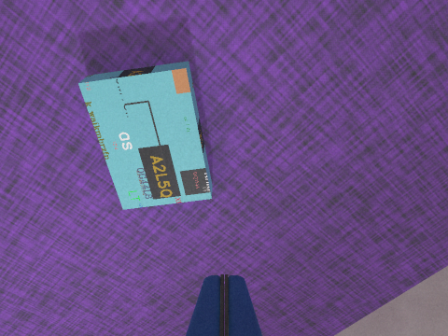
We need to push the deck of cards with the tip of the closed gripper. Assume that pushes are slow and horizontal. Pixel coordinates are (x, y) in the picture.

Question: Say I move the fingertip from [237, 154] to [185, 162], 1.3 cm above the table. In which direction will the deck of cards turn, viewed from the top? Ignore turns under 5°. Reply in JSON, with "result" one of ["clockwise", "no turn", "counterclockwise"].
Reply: {"result": "clockwise"}

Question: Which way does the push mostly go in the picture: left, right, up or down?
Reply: left
